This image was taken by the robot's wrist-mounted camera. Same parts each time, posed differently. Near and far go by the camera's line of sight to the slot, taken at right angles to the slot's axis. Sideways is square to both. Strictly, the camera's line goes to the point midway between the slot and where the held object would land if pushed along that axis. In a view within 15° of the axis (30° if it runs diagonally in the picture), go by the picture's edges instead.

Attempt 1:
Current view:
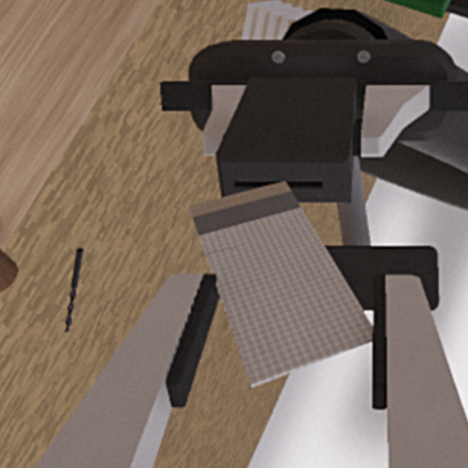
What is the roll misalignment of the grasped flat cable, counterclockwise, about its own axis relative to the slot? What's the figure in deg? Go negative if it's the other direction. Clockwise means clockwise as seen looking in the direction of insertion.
0

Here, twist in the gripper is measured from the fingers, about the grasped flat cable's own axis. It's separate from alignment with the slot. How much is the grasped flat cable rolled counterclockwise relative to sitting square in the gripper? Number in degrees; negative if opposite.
0

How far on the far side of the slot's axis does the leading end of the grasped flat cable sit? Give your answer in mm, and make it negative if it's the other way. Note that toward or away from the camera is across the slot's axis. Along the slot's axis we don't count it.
-5.9

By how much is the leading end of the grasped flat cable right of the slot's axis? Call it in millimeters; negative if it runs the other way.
-7.7

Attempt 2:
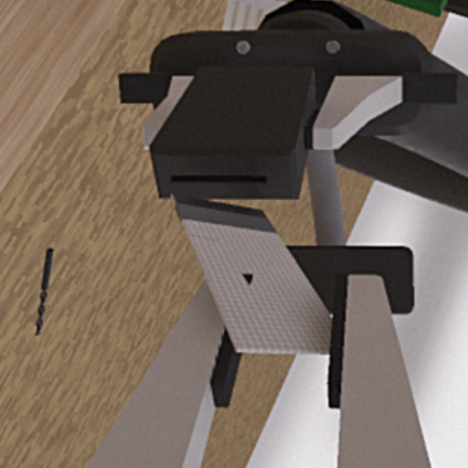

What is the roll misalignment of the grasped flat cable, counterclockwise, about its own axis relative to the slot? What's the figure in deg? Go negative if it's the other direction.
-28

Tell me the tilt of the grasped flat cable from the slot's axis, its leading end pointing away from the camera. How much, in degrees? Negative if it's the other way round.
+15

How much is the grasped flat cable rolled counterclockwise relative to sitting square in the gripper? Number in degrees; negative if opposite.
-28

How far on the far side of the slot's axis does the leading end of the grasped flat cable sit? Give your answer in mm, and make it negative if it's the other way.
+1.2

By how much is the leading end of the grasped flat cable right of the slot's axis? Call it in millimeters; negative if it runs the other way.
+2.1

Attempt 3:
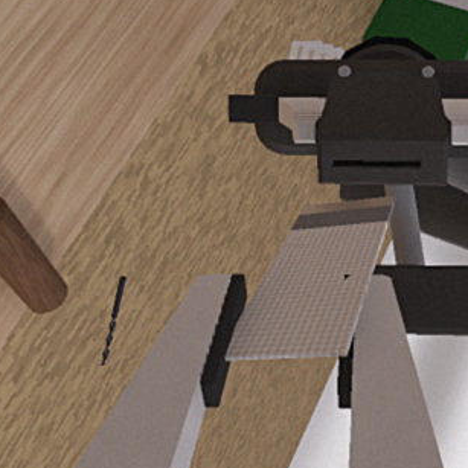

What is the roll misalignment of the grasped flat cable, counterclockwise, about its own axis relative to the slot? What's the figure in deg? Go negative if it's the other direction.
+13

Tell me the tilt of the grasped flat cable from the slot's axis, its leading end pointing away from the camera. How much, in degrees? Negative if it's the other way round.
-1

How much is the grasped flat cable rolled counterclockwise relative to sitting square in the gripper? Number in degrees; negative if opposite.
+13

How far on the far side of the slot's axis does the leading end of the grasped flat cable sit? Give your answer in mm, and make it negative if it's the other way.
+1.5

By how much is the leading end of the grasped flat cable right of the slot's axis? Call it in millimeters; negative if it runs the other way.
-5.4

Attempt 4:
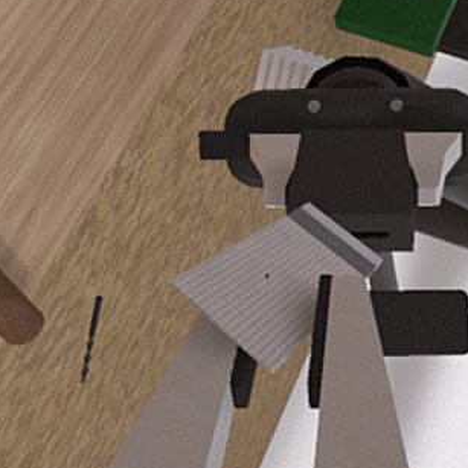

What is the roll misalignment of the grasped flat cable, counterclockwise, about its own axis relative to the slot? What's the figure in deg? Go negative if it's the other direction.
-29

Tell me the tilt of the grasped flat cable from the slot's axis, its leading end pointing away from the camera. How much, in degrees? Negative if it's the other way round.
+15

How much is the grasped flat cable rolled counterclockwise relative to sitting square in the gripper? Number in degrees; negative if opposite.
-32

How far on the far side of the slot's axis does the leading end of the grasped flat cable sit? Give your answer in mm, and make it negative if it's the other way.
-11.8

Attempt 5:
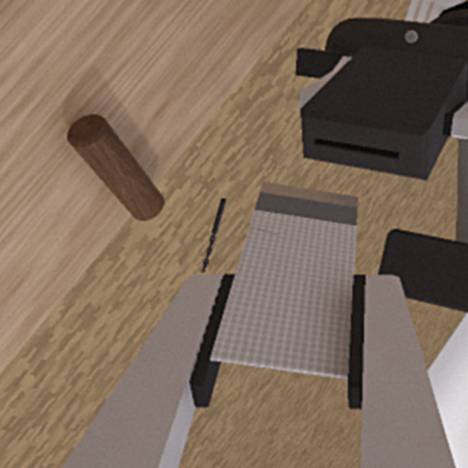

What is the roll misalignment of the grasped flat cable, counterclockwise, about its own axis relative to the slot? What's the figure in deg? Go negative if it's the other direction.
-11

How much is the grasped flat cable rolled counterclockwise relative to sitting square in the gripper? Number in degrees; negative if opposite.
-11

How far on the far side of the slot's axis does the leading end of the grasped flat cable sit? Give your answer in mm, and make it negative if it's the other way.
+3.4

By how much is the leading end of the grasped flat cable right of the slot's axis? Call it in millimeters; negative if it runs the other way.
-2.3

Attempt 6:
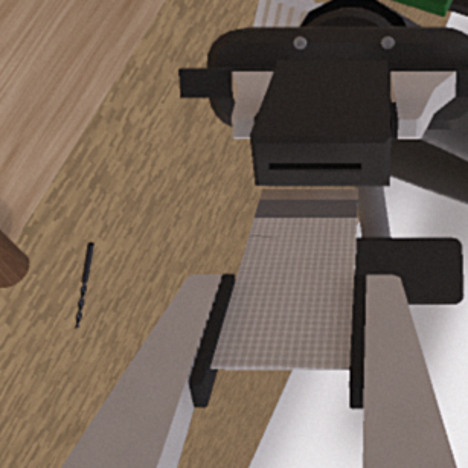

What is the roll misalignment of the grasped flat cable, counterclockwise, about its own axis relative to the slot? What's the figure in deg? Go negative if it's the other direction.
0

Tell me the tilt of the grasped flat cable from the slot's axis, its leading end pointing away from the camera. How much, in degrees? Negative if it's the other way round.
0

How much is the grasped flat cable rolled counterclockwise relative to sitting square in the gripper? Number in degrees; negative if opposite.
0

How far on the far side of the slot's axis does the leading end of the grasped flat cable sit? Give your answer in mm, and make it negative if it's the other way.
0.0

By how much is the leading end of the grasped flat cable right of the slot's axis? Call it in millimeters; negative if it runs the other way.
0.0

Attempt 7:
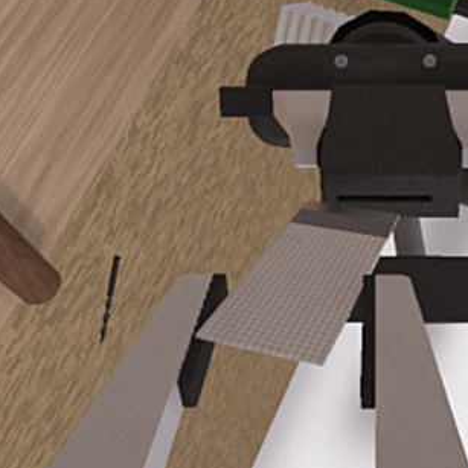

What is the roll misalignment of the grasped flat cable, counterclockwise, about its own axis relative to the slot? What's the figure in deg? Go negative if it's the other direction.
0

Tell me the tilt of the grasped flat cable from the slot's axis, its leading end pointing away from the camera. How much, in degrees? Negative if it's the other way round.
+8

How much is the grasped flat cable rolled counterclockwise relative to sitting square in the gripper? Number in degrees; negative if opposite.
-1

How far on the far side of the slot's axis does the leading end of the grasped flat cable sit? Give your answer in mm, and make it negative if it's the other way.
-1.4

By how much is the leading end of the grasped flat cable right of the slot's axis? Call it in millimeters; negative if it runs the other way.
-7.0

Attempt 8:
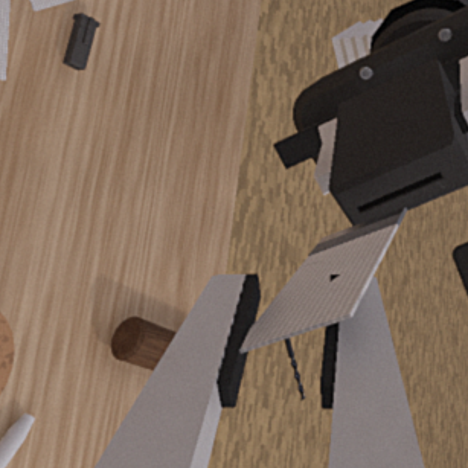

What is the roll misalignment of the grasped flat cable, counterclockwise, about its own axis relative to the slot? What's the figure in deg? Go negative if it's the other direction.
-1

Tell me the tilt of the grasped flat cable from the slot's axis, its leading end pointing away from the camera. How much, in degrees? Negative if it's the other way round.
+17

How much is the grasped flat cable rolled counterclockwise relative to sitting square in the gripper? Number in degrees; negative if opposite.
+25

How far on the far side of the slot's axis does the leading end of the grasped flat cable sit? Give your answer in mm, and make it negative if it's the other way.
+2.3

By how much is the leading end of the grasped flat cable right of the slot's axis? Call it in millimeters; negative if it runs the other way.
-8.0
